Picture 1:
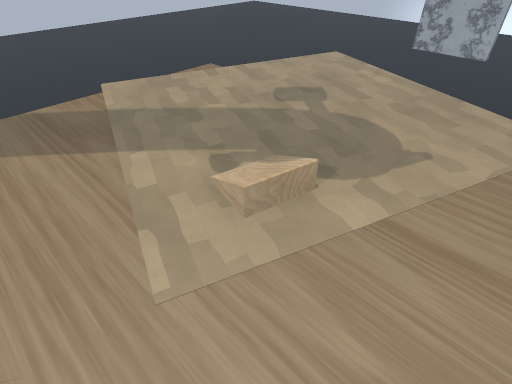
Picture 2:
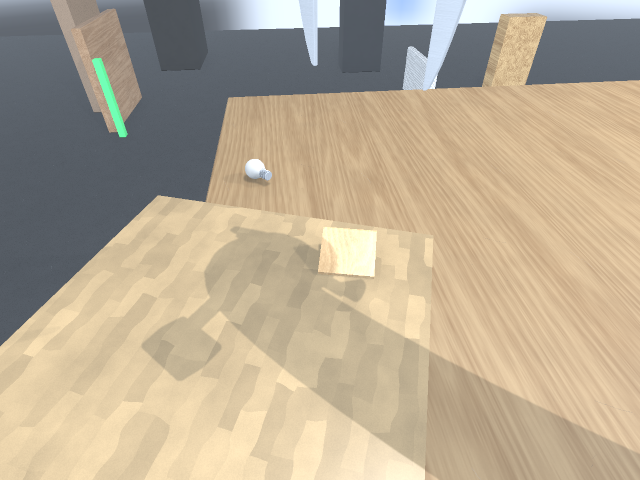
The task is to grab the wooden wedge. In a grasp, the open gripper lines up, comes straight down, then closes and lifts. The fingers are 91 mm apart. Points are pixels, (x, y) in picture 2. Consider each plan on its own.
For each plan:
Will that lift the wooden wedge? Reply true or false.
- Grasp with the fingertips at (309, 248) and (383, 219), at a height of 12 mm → false
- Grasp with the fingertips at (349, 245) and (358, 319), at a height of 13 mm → false
